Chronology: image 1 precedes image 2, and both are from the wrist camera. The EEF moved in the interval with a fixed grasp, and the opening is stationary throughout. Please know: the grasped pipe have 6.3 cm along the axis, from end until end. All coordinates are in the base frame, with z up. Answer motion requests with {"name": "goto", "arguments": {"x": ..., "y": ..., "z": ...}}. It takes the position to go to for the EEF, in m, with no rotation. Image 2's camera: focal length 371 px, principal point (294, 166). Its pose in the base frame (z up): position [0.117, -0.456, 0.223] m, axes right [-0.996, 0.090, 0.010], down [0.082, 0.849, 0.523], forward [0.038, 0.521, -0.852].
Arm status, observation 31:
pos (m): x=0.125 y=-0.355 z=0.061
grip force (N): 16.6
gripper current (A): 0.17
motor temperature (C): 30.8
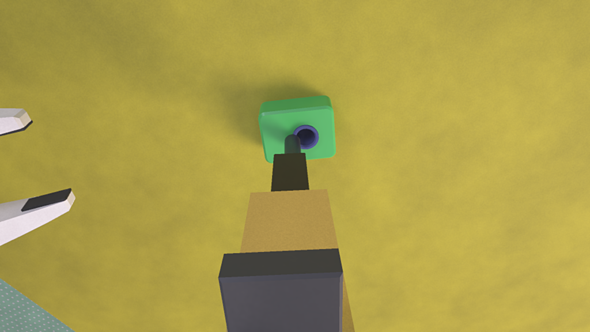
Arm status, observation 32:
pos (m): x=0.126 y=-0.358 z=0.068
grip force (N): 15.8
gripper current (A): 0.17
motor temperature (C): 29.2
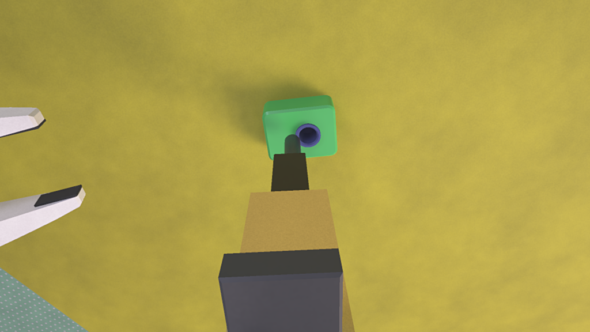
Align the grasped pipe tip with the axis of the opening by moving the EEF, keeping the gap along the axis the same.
{"name": "goto", "arguments": {"x": 0.116, "y": -0.357, "z": 0.068}}
